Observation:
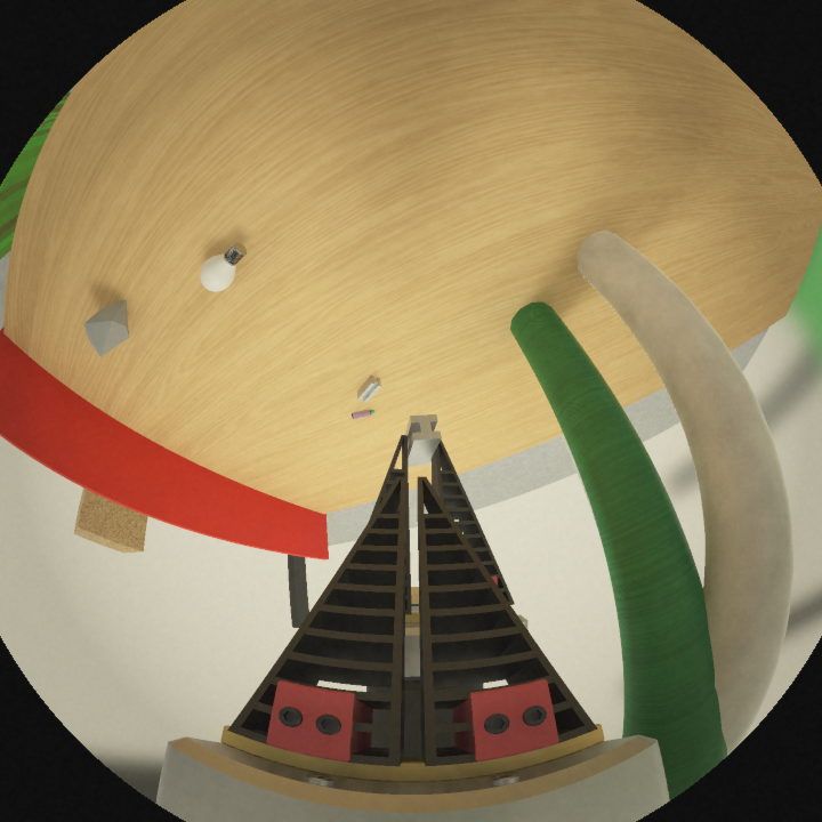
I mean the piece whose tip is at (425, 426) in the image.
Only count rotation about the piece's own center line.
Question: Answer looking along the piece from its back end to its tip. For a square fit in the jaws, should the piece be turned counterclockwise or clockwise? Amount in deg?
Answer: Counterclockwise, 8 deg
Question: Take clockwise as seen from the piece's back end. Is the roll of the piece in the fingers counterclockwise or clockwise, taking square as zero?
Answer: Clockwise
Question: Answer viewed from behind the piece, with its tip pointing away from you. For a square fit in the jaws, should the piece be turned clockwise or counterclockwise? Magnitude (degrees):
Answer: Counterclockwise, 8 deg
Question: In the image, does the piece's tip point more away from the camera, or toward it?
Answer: Toward
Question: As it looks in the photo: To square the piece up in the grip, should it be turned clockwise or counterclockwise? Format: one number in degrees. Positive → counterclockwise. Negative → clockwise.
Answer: -8
